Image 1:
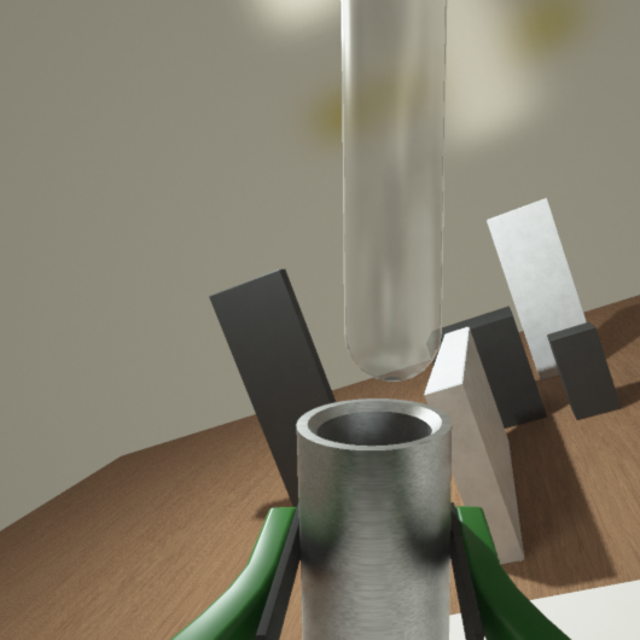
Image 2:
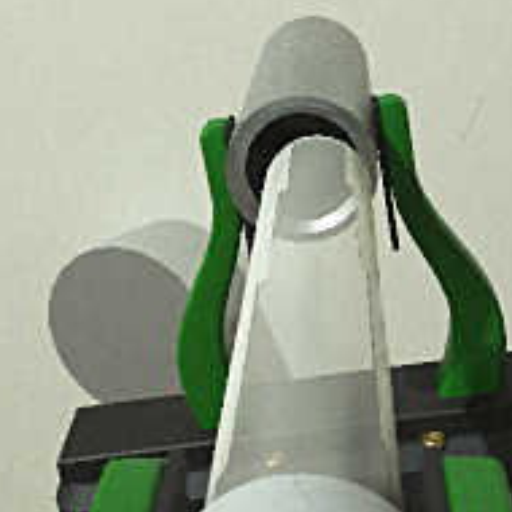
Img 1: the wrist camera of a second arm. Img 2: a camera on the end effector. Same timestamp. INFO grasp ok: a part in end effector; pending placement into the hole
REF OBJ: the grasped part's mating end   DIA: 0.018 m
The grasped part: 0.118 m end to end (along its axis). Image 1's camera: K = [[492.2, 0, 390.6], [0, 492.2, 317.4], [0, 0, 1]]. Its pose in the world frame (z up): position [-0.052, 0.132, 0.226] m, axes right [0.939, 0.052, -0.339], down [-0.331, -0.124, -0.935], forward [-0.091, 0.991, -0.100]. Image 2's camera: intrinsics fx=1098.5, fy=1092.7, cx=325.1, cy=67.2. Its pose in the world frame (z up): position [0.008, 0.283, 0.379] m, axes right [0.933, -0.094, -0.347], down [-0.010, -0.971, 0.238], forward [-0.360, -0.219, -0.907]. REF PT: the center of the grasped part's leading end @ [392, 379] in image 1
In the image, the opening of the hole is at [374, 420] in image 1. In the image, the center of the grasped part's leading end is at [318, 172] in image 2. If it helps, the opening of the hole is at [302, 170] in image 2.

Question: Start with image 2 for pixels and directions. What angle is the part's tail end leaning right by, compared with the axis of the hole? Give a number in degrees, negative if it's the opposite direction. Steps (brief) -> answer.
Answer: Leading end at [318, 172]
50 mm back along its center line: [313, 288]
If it were straight, that would be at [310, 288]
The difference has a component of 2.8 px right
At about 7.46 px/mm, that's 2.8 / 7.46 = 0.4 mm
Its tail end leans asin(0.4 / 50) = 0° that way
Answer: 0

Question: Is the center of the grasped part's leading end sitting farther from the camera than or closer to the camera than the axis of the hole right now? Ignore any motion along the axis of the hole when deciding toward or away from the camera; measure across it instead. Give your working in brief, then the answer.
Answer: Image 2: leading end at [318, 172], hole at [302, 170]
Image 1: leading end at [392, 379], hole at [374, 420]
Let g be the gap along the axis, d the offset away from image 2's camera, and s the offset to the right in image 2
s ≈ 2.9 mm
In image 2 it looks 0.0 mm out along the axis: 0.31 g + 0.95 d - 0.02 s = 0.0
In image 1 it looks 7.5 mm out along the axis: 0.95 g - 0.31 d - 0.09 s = 7.5
Solving: g = 7.4 mm, d = -2.4 mm
Answer: Closer

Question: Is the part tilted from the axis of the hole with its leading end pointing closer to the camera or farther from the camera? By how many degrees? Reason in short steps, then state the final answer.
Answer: If it were straight, the part would be seen about 18° from end-on
It's seen about 18° from end-on
Its tail end leans 18 - 18 = 0°
Answer: 0°

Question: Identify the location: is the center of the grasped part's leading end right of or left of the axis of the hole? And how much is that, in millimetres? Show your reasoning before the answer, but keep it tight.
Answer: Leading end at [318, 172], hole at [302, 170]
Gap along the axis ≈ 7.5 mm
Pushed straight in, it lands at [318, 159]
Its miss has a component of 15.8 px right
Scale that way ≈ 5.4 px/mm
Offset = 15.8 / 5.4 = 2.9 mm
Answer: Right, 2.9 mm

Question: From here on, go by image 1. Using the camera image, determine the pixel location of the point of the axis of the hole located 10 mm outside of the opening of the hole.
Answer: [374, 367]

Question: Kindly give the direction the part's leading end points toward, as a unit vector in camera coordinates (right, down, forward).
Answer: [0.00, 0.99, 0.13]

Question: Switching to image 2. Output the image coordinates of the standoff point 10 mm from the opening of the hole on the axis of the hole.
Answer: [300, 187]

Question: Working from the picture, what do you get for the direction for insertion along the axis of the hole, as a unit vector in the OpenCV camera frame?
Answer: [0.01, -0.22, 0.98]

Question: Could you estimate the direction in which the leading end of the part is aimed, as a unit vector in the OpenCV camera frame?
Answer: [0.01, -0.22, 0.98]

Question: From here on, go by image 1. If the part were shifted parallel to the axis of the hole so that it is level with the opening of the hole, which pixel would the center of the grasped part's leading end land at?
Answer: [392, 417]
